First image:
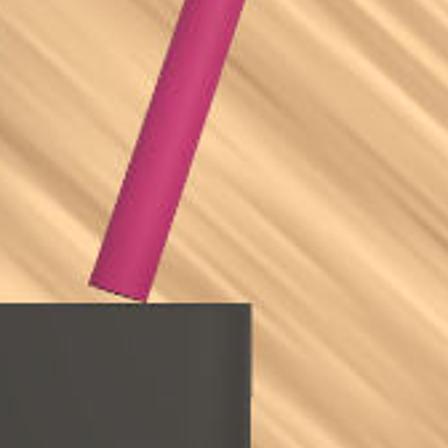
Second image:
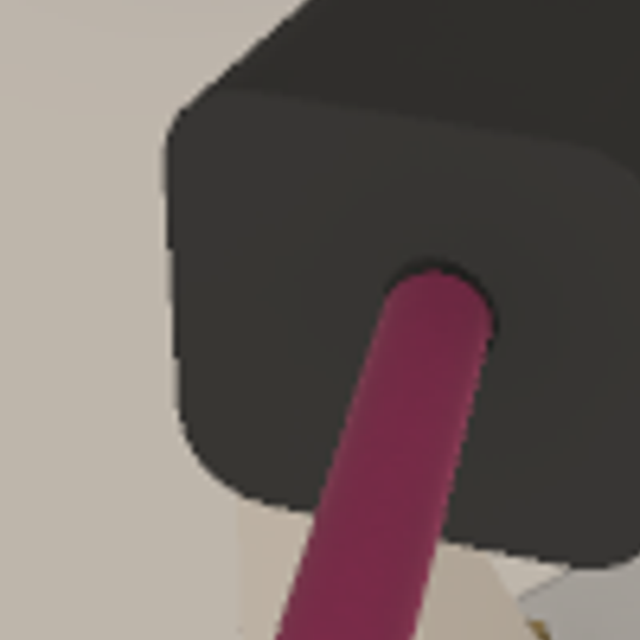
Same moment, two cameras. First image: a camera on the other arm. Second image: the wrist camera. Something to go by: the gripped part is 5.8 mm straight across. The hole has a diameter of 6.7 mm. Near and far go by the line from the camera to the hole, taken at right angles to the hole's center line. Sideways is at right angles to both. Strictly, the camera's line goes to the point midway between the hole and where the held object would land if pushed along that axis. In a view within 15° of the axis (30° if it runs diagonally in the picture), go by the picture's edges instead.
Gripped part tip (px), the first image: (117, 293)
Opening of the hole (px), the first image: (115, 304)
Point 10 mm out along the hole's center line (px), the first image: (117, 198)
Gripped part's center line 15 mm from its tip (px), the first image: (166, 144)
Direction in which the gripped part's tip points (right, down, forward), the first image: [-0.28, 0.93, -0.25]
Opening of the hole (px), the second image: (440, 313)
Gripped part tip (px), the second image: (435, 322)
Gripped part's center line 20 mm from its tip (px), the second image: (383, 505)
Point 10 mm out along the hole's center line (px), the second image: (361, 407)
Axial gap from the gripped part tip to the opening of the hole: 1 mm
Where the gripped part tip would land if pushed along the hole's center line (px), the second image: (443, 313)
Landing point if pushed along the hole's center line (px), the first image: (116, 304)
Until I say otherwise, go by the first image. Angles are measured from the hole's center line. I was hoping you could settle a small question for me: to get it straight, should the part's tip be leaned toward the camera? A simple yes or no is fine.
No
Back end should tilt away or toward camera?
toward
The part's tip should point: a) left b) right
b
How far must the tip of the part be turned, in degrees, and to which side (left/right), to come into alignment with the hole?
17 degrees, right
